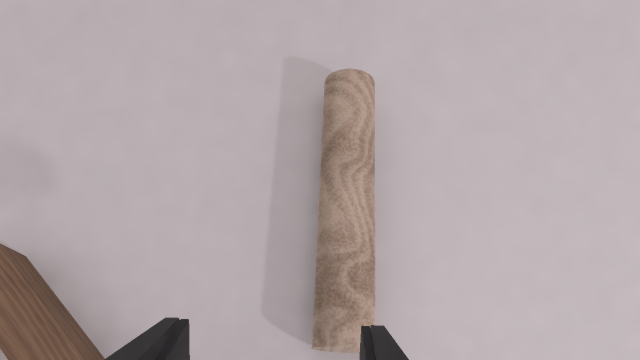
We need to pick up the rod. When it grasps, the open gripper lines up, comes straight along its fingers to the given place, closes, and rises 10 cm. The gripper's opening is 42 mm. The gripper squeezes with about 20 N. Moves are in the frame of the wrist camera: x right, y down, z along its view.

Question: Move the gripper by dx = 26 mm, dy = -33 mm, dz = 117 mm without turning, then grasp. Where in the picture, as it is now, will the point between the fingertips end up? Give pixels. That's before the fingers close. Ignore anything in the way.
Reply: (351, 197)

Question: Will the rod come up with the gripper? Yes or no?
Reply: Yes
